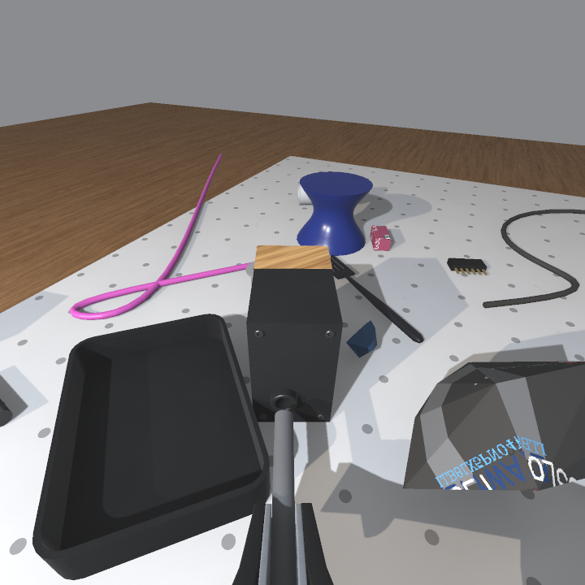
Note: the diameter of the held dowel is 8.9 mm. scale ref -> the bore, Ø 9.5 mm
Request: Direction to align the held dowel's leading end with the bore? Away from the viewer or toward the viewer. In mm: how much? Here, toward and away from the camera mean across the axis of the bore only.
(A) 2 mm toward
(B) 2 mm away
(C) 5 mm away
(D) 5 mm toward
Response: C
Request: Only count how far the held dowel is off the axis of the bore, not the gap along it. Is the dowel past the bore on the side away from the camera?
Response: No
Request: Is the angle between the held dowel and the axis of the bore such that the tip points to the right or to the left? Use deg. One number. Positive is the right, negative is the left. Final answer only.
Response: 0.0
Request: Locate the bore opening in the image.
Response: (284, 404)
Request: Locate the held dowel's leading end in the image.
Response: (284, 412)
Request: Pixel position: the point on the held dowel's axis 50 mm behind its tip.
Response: (283, 528)
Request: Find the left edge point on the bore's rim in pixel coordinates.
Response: (274, 404)
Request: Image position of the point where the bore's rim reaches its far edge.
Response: (283, 409)
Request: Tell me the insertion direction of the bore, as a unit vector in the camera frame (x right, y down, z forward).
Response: [-0.01, -0.58, 0.82]
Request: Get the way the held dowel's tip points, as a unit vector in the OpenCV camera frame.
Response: [-0.01, -0.58, 0.82]
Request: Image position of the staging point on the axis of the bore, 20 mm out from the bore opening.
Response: (283, 439)
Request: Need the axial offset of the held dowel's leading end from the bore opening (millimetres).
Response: 9 mm
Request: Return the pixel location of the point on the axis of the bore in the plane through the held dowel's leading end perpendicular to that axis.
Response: (283, 418)
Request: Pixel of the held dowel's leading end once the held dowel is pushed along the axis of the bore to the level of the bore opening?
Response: (284, 398)
